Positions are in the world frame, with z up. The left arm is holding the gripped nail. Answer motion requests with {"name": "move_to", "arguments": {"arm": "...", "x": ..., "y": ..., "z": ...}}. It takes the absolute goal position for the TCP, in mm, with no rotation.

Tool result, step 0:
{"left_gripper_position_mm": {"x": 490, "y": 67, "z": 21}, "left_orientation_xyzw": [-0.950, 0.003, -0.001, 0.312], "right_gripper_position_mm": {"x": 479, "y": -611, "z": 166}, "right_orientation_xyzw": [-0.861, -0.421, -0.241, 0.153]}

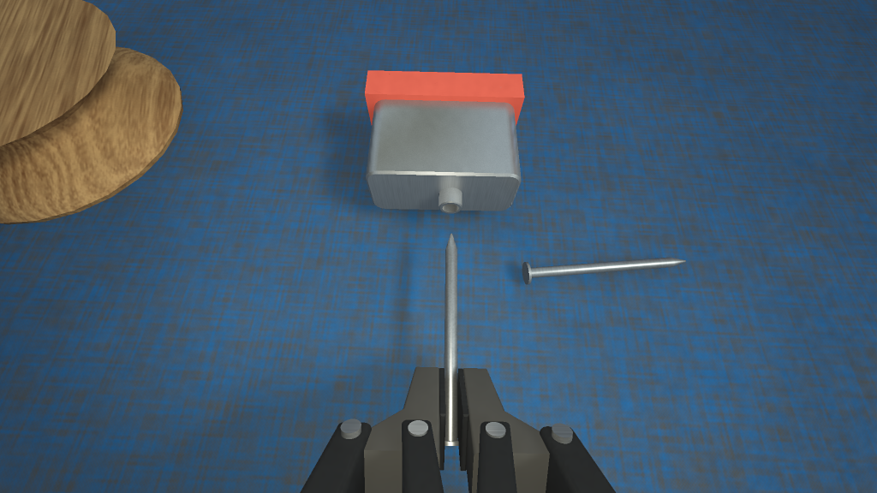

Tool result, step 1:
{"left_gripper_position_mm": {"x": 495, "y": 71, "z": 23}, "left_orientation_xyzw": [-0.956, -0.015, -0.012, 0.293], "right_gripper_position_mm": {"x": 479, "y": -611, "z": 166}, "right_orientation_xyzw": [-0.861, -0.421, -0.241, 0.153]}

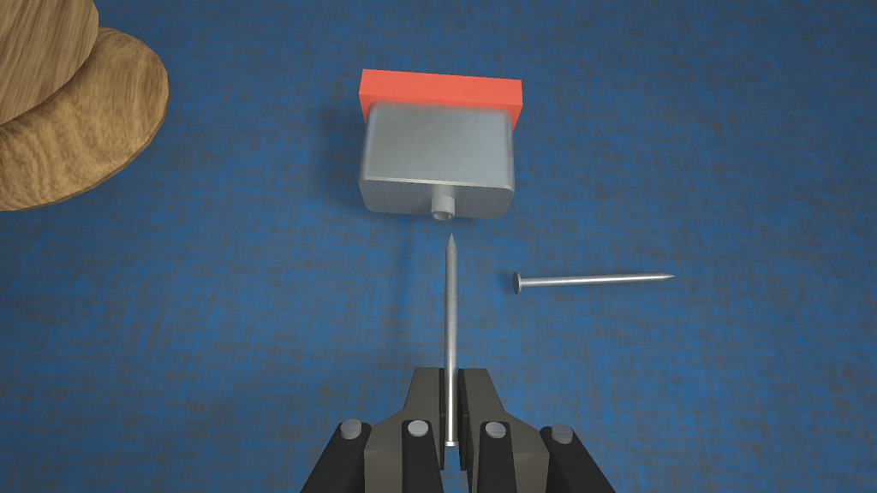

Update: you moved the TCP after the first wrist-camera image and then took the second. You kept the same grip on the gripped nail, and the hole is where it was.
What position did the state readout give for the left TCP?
{"x": 495, "y": 71, "z": 23}

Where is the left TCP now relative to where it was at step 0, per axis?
{"x": 5, "y": 4, "z": 2}

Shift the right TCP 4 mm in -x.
{"name": "move_to", "arguments": {"arm": "right", "x": 475, "y": -611, "z": 166}}
